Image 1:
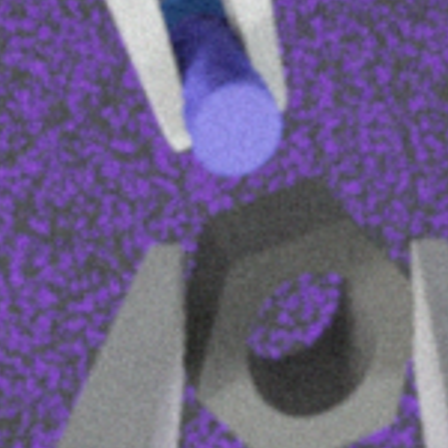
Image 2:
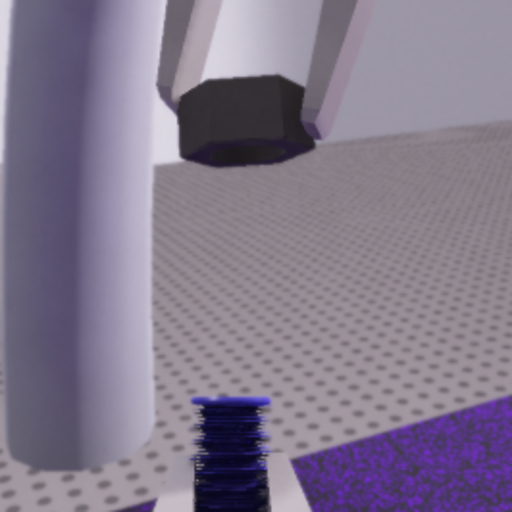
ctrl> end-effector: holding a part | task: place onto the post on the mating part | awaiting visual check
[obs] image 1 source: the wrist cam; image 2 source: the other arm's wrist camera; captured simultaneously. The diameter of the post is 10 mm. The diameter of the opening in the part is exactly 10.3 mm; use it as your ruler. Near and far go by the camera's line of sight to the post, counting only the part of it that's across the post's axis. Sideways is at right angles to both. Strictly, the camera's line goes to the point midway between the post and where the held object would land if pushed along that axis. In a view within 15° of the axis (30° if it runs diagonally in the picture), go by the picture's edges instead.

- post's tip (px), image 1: [237, 129]
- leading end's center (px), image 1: [281, 290]
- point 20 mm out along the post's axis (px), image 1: [281, 227]
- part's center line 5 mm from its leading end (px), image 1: [299, 321]
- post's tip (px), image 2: [230, 397]
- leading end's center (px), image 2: [247, 154]
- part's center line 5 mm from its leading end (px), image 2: [244, 118]
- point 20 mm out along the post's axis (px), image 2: [231, 226]
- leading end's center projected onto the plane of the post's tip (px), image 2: [249, 397]
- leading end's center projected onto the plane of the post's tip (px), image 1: [215, 132]
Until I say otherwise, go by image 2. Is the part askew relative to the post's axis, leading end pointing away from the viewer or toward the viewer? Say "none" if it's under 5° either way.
none
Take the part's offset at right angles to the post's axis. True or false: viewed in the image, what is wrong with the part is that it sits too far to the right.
True
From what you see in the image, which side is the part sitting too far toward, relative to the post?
The right
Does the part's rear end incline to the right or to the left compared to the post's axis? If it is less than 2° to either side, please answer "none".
left
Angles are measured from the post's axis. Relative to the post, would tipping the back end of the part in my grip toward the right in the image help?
Yes
